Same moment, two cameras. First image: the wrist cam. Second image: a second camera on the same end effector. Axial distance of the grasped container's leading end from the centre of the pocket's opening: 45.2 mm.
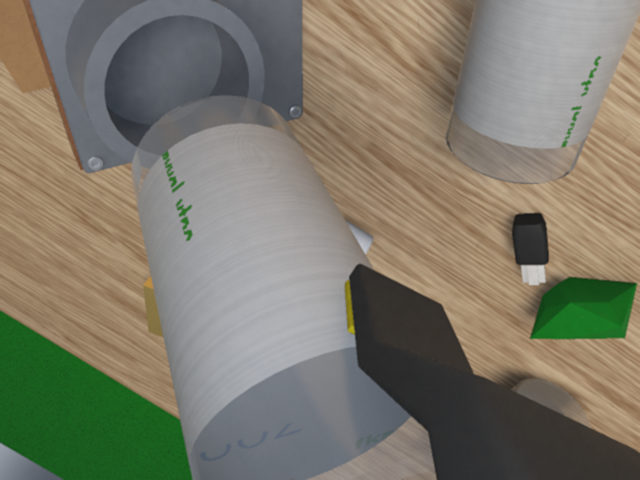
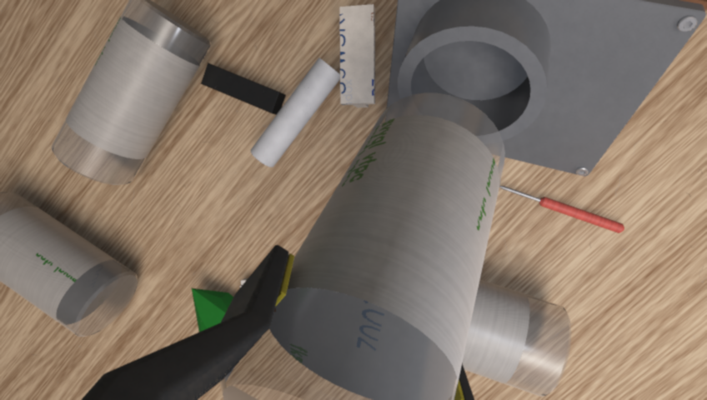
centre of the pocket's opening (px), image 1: (181, 90)
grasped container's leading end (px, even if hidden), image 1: (217, 167)
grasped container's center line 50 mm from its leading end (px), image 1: (258, 272)
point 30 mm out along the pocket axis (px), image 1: (210, 125)
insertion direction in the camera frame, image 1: [-0.50, -0.57, 0.65]
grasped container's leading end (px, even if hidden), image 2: (436, 150)
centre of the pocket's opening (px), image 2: (467, 93)
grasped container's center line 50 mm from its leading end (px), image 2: (403, 233)
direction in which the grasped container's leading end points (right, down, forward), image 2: [0.36, -0.65, 0.66]
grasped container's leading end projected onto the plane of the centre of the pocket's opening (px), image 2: (455, 83)
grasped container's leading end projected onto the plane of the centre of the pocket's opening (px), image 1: (174, 110)

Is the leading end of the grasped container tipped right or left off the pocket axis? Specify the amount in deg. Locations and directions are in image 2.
right, 4°

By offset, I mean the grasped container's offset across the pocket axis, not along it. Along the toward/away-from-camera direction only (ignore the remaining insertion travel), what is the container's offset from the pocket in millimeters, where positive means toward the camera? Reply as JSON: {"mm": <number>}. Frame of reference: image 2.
{"mm": 4}

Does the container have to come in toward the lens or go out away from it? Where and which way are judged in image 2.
out

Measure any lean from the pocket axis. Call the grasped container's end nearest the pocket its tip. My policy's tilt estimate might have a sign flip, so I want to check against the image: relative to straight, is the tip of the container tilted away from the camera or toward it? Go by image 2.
The tip is tilted away from the camera.

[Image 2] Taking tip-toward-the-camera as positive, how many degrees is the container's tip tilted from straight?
-9 degrees
